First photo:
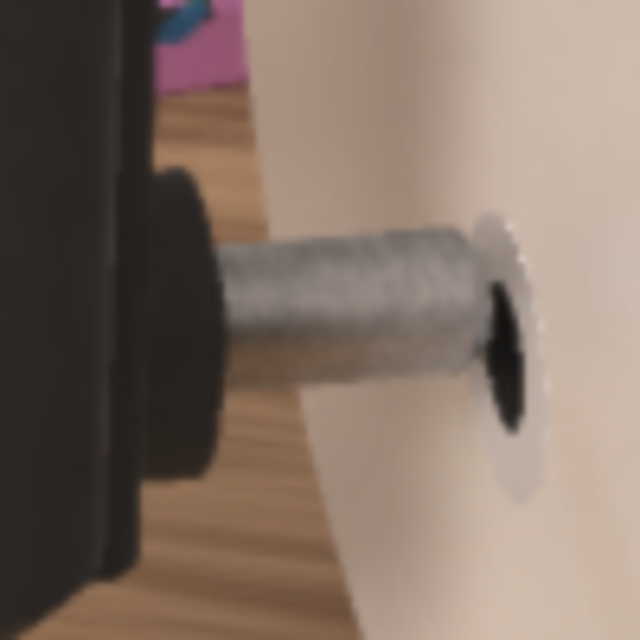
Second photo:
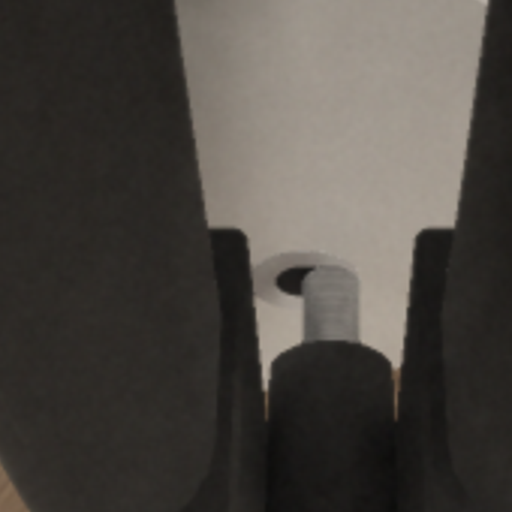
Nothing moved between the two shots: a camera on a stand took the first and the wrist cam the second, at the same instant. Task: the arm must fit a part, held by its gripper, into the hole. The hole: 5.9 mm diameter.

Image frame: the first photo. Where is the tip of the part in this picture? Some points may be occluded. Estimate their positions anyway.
[477, 297]
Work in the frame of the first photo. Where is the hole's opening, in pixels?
[504, 357]
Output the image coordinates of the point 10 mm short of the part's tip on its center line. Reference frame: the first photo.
[215, 320]
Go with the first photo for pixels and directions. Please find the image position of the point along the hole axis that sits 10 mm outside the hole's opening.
[248, 392]
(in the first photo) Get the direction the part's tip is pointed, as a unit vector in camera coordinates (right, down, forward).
[0.91, -0.02, 0.41]
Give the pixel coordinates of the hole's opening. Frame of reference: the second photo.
[304, 281]
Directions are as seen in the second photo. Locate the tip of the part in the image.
[331, 276]
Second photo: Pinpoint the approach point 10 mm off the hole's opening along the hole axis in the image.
[304, 368]
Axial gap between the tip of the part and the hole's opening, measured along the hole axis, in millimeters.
2 mm
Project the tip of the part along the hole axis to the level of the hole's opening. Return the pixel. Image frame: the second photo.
[331, 260]
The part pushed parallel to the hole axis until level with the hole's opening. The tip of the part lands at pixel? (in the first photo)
[525, 291]
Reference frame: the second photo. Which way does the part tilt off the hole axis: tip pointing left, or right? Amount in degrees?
0°
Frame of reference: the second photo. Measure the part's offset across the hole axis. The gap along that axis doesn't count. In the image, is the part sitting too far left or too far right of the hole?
Right
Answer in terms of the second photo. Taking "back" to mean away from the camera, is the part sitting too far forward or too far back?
too far forward
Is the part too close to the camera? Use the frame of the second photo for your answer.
Yes.
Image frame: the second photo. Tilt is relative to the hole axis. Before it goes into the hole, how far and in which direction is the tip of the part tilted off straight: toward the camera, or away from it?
3° away from the camera
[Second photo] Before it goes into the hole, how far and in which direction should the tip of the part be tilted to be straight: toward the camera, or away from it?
3° toward the camera
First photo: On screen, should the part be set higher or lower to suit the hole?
lower
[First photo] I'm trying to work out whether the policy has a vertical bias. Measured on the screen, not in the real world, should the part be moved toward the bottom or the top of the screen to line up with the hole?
Bottom
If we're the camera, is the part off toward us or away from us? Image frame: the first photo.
toward us
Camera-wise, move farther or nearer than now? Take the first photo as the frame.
Farther
